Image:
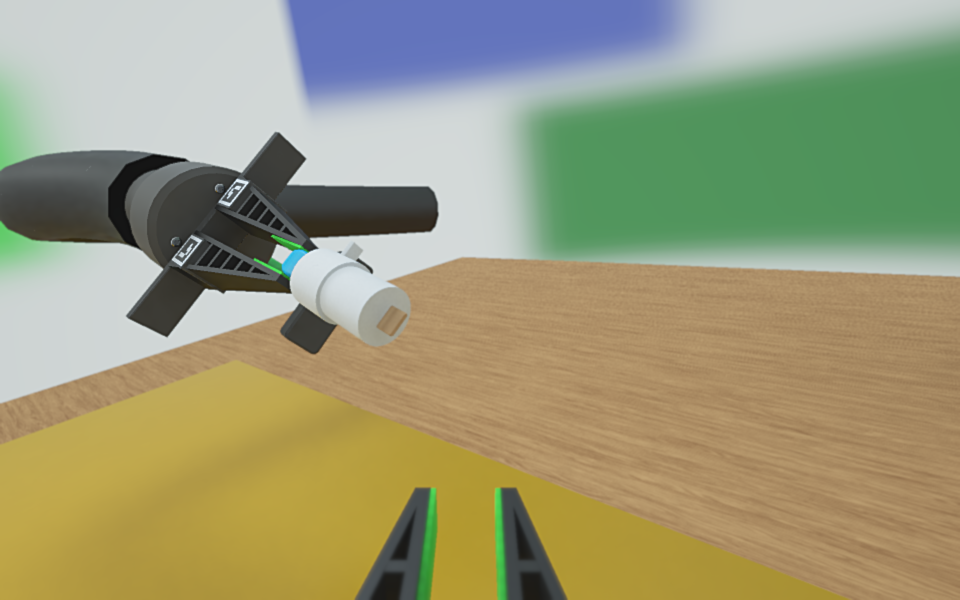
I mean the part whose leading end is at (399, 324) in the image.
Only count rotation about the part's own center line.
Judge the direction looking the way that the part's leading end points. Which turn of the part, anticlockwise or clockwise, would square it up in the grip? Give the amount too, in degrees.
0 deg
